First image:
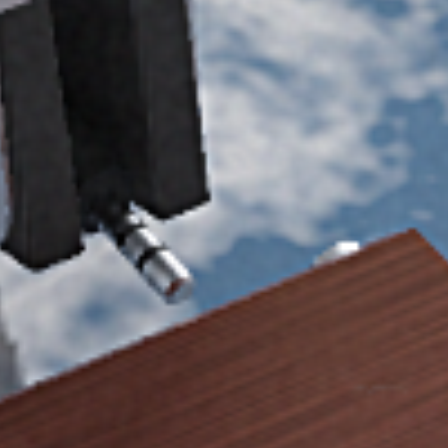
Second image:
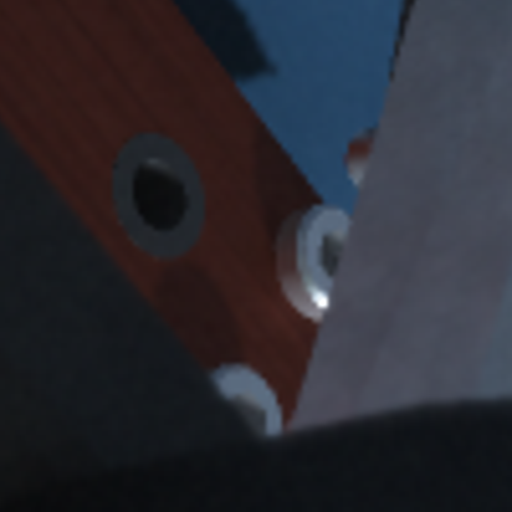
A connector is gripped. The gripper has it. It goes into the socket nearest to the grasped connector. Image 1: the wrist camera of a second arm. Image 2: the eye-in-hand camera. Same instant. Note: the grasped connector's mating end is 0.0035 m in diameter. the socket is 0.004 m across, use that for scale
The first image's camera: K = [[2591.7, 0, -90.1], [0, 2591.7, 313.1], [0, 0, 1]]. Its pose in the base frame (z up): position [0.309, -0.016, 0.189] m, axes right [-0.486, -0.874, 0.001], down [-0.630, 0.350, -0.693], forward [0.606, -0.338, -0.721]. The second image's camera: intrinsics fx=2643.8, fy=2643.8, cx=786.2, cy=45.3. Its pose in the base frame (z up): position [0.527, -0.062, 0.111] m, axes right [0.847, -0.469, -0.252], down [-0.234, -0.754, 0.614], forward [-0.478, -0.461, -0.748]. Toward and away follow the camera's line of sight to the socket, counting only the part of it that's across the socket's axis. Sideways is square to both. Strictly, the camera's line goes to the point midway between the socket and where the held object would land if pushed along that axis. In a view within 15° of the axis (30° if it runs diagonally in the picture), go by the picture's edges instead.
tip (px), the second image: (361, 166)
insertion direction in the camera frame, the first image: [0.49, 0.63, -0.61]
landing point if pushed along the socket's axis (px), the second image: (191, 213)
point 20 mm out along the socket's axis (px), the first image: (115, 239)
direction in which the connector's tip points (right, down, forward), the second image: [-0.84, 0.24, 0.48]
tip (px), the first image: (182, 293)
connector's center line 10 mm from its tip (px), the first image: (123, 227)
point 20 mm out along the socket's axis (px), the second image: (455, 111)
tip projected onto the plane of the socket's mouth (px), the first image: (256, 376)
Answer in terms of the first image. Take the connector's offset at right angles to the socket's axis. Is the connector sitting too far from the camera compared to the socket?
Yes
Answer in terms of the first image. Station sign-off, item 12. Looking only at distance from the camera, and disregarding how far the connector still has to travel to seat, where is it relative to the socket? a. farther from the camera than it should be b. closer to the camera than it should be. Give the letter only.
a
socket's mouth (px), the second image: (158, 195)
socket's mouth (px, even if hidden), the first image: (236, 377)
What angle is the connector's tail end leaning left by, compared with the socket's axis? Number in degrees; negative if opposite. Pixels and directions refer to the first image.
1
